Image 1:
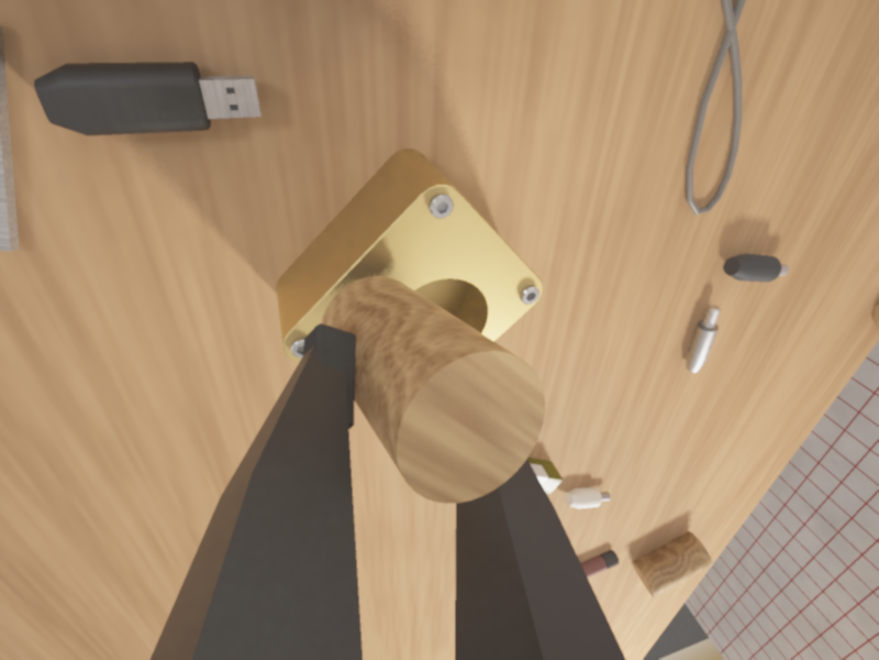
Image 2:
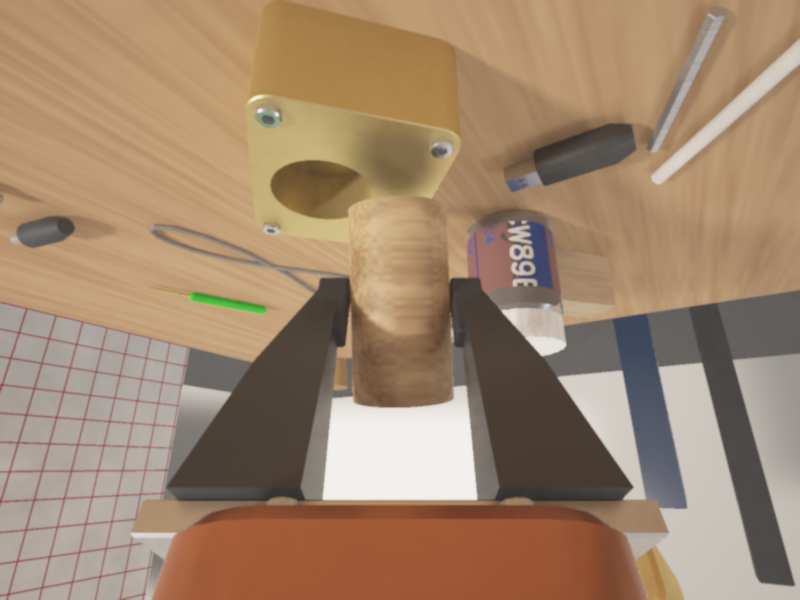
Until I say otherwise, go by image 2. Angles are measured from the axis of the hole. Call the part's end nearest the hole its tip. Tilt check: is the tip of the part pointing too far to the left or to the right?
left
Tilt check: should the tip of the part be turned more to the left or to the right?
right
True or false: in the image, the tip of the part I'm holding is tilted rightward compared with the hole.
False
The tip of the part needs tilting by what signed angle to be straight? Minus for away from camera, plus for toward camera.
-17°
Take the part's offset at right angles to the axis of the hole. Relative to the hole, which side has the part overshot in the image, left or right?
Right
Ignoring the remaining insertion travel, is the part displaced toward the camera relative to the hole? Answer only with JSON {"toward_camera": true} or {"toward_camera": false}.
{"toward_camera": true}
